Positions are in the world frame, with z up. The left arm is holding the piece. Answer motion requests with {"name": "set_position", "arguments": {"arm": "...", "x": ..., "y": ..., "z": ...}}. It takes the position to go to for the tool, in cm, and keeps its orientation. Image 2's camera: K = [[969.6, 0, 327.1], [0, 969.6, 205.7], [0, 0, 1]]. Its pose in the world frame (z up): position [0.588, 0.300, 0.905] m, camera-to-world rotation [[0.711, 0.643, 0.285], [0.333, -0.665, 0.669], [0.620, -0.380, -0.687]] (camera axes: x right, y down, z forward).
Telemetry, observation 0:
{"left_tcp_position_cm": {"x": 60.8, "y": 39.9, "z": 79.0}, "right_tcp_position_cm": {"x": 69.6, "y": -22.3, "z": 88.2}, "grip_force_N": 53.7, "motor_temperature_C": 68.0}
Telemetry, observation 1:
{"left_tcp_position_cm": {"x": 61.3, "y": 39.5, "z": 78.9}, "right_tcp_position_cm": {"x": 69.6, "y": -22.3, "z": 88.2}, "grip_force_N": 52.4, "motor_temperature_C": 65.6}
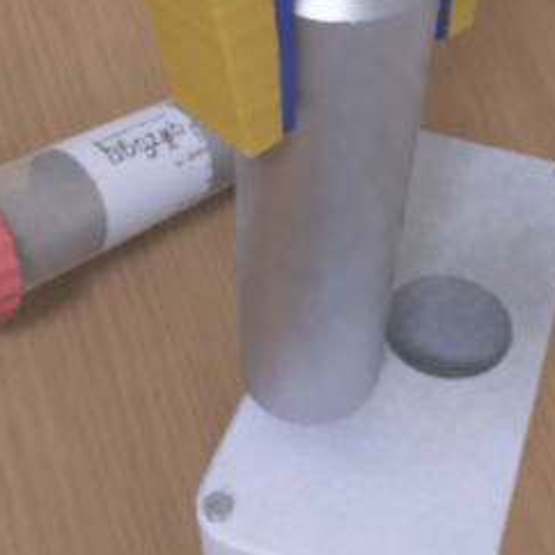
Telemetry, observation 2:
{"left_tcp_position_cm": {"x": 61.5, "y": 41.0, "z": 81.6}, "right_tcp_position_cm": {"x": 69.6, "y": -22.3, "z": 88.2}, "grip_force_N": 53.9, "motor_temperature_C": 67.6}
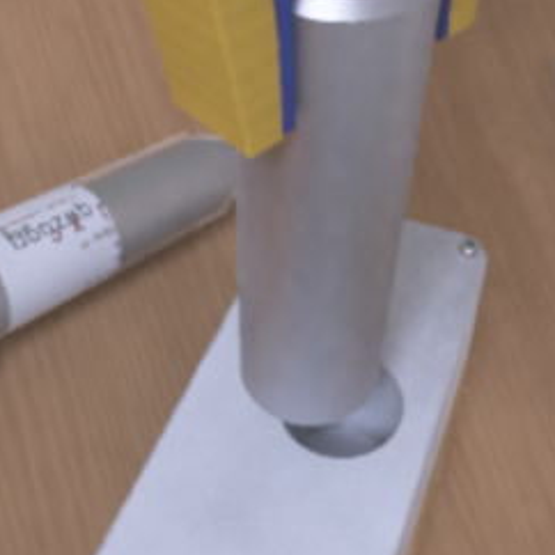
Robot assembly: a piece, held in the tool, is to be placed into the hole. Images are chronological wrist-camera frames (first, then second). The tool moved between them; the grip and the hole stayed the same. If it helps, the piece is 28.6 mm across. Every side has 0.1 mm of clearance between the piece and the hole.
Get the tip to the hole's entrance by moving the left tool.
{"name": "set_position", "arguments": {"arm": "left", "x": 63.3, "y": 41.9, "z": 80.2}}
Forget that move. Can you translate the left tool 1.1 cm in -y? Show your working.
Now at {"x": 61.5, "y": 41.0, "z": 81.6}
Move by {"x": 0.0, "y": -1.1, "z": 0.0}
x: 61.5 + 0.0 = 61.5
y: 41.0 - 1.1 = 39.9
z: 81.6 + 0.0 = 81.6
So: {"name": "set_position", "arguments": {"arm": "left", "x": 61.5, "y": 39.9, "z": 81.6}}
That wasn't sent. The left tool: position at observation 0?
{"x": 60.8, "y": 39.9, "z": 79.0}
